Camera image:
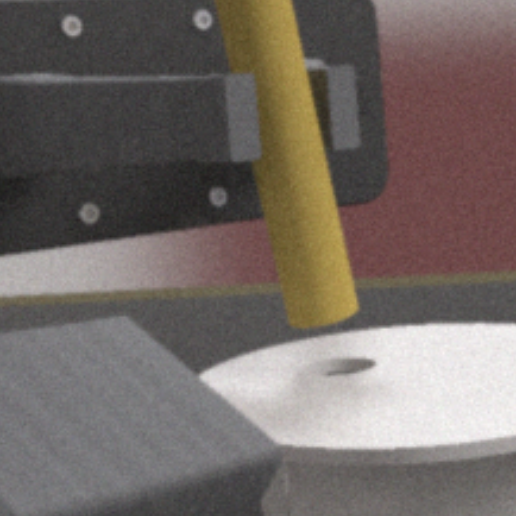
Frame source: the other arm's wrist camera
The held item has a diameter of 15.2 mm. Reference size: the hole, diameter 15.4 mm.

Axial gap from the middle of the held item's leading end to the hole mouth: 12 mm
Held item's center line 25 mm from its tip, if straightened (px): [316, 199]
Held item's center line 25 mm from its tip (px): [298, 204]
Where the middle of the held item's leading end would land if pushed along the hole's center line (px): [327, 367]
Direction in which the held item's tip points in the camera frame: [0.19, 0.96, 0.21]
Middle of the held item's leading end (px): [323, 314]
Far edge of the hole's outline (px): [340, 357]
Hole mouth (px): [341, 366]
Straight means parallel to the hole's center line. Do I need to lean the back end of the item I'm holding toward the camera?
No.
